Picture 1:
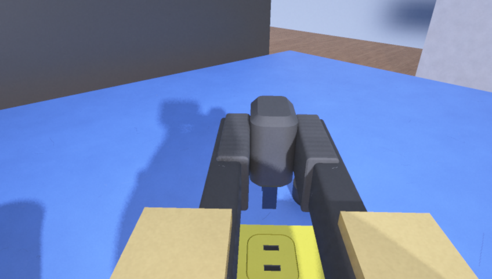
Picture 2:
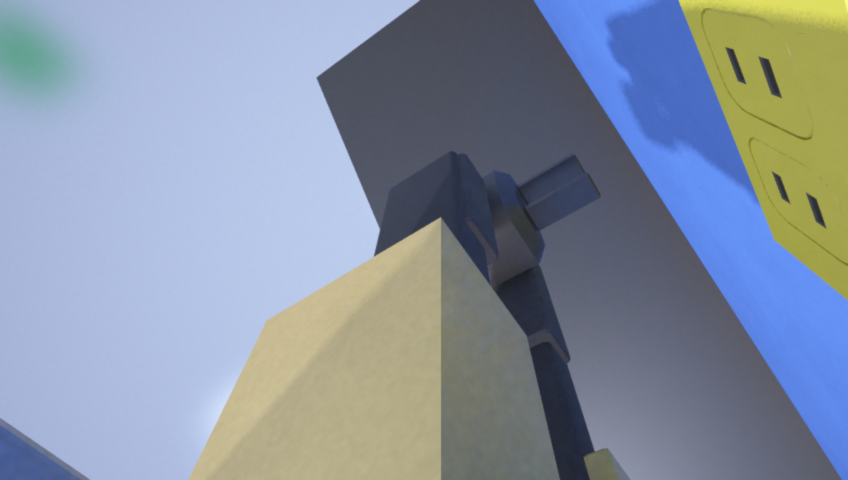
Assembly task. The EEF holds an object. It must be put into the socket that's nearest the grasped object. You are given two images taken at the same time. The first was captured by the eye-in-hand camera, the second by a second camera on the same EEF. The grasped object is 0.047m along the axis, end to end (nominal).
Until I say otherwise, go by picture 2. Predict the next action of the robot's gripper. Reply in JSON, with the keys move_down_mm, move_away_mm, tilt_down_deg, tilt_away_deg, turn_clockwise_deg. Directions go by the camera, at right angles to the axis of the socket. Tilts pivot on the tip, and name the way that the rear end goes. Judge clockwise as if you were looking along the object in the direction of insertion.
{"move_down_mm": -1.6, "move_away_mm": -3.6, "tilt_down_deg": 0, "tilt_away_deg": 0, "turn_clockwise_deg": 0}
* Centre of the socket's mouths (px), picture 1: (271, 257)
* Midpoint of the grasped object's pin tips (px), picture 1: (268, 199)
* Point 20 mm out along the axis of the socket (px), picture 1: (273, 229)
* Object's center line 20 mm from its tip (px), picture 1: (270, 163)
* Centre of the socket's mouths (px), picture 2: (752, 71)
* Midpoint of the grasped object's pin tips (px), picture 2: (587, 173)
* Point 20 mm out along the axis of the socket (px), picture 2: (655, 126)
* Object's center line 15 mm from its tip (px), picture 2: (528, 206)
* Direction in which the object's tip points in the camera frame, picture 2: [0.83, -0.48, -0.28]
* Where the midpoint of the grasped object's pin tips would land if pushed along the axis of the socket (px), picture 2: (749, 81)
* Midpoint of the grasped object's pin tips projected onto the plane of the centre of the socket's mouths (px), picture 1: (265, 253)
